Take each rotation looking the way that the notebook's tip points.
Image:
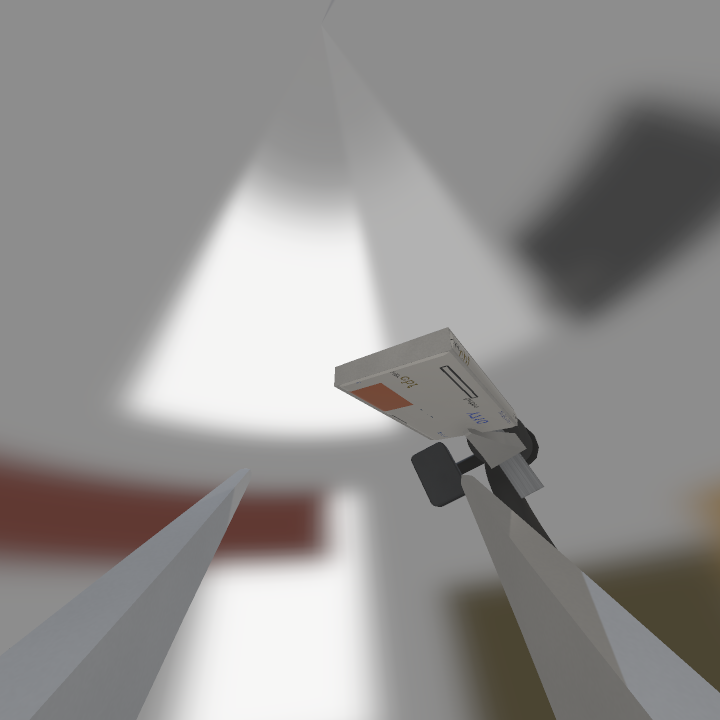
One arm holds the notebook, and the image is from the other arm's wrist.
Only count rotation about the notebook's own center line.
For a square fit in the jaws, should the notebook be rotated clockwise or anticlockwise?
clockwise
